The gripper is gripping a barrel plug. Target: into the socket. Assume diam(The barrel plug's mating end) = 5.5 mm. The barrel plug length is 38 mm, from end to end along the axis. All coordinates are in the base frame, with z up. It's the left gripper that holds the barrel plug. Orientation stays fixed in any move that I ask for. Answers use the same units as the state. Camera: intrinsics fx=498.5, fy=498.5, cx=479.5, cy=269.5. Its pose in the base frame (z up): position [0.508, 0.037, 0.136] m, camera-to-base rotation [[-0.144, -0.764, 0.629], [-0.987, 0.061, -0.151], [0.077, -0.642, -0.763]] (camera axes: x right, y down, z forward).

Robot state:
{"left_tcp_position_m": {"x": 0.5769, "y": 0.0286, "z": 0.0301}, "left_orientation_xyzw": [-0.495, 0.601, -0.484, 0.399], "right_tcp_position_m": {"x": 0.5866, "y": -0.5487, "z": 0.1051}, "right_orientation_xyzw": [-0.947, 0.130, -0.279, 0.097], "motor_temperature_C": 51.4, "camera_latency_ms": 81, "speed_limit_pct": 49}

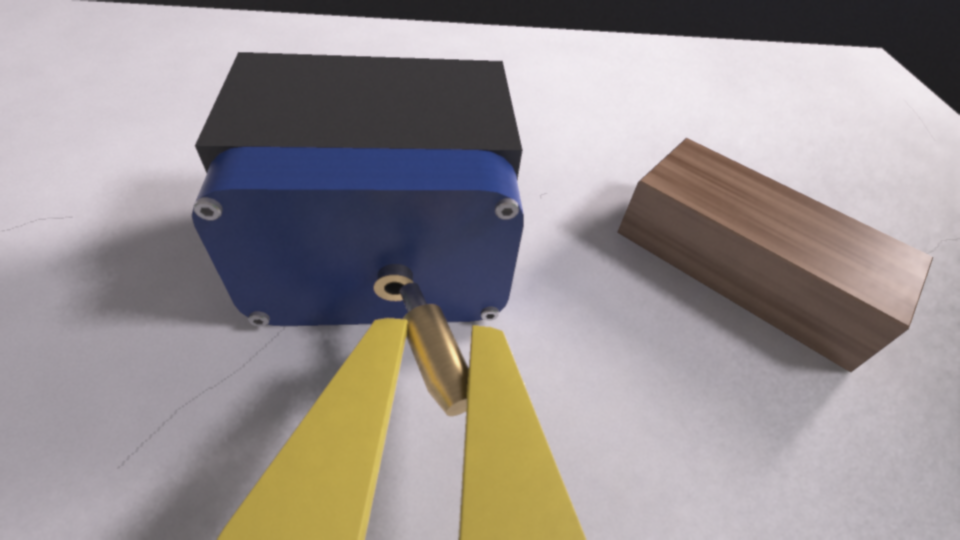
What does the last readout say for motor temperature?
51.4 C

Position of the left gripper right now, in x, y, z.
{"x": 0.5769, "y": 0.0286, "z": 0.0301}

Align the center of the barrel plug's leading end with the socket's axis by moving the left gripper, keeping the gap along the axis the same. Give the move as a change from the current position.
{"x": 0.0002, "y": 0.0038, "z": -0.0028}
